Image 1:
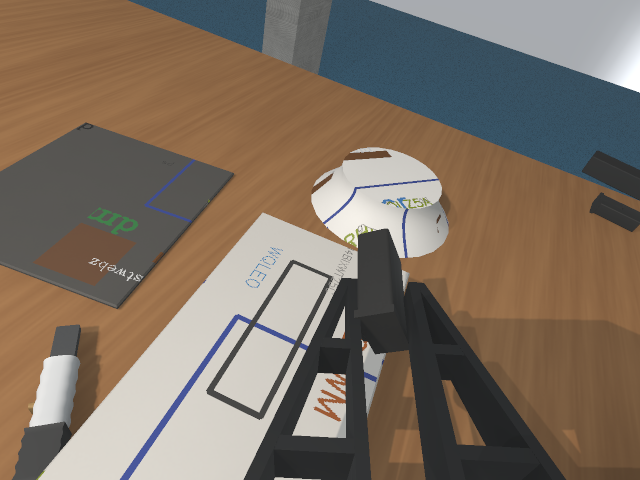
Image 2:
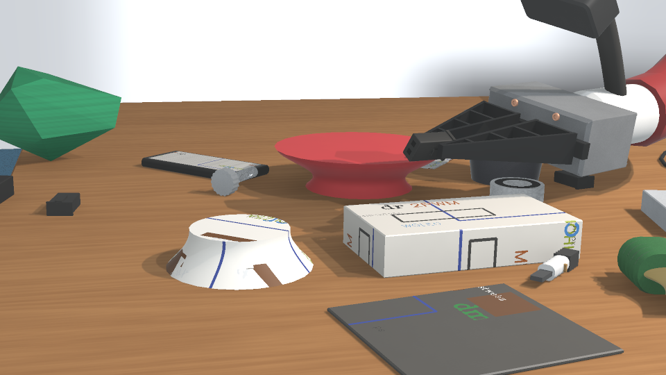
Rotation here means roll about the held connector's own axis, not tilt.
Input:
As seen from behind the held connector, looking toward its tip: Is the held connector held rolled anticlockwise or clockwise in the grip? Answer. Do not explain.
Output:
anticlockwise
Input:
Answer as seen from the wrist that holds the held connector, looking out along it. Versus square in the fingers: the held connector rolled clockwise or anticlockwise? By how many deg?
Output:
anticlockwise, 24.9 deg
